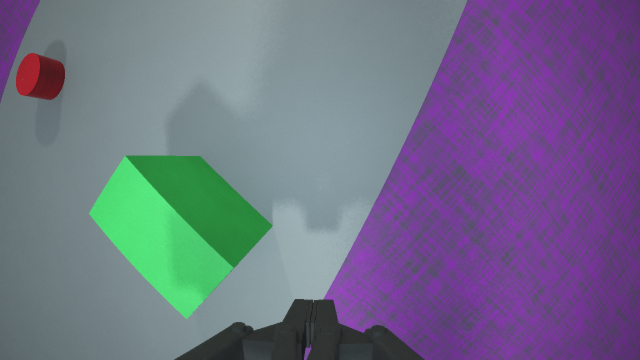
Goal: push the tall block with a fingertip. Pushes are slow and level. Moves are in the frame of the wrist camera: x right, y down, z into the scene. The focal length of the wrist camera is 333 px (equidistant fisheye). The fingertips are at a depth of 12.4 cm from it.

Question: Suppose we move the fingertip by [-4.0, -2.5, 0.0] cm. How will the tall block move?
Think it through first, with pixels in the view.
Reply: The push goes from [314, 310] to [211, 246].
In the view, it goes mostly left.
The center of mass is at [192, 221]. Projected to the push's height, it's at [179, 227].
The push's line passes through the center of mass.
Pushing left, through the center of mass, slides it with almost no turn.
Answer: It slides along with almost no turn.
